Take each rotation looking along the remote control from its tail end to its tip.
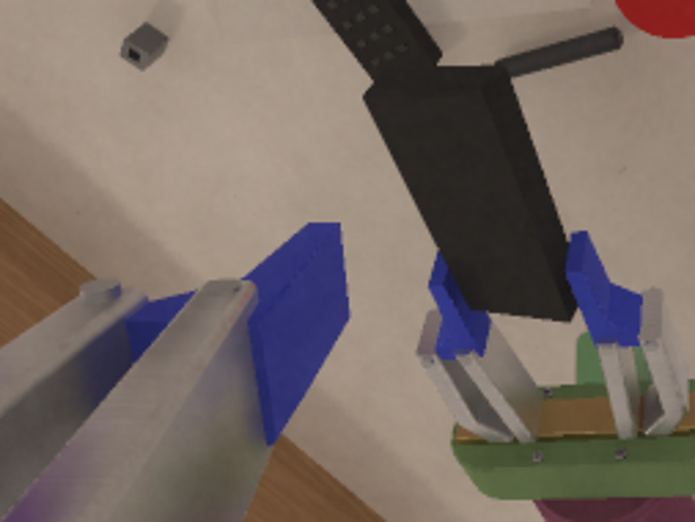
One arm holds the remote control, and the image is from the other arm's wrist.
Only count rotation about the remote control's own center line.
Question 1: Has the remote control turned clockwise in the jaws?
No
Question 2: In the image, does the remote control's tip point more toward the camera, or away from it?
Toward
